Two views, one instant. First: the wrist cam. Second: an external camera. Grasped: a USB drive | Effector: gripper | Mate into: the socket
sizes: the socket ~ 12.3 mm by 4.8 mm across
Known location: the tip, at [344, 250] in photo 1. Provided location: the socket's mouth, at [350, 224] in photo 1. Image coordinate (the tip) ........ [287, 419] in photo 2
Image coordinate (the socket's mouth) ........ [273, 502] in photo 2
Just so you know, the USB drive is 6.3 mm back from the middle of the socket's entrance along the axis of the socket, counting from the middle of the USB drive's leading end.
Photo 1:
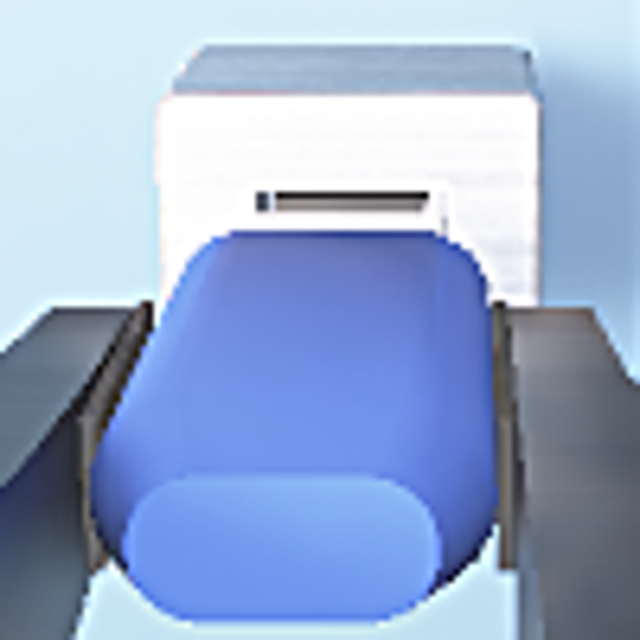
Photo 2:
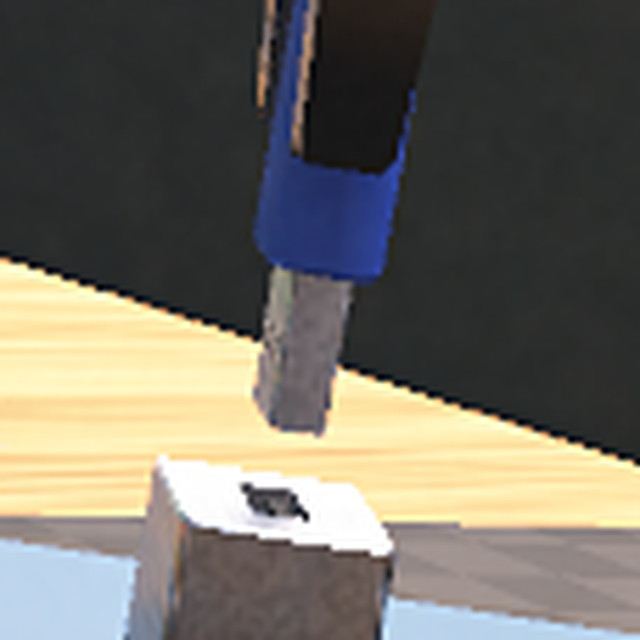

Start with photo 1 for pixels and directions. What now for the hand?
It's lined up and straight, so push it straight in.
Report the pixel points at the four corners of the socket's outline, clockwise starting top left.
[252, 187], [446, 187], [447, 260], [254, 260]
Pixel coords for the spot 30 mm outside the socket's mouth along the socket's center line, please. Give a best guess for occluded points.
[322, 365]
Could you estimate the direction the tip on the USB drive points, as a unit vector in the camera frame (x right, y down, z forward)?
[0.00, -0.30, 0.96]
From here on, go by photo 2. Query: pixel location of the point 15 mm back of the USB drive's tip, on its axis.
[322, 221]
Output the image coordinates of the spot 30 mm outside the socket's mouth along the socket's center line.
[344, 104]
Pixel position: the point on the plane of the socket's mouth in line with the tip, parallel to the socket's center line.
[273, 501]
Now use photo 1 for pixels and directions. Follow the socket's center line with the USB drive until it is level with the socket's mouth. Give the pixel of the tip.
[349, 225]
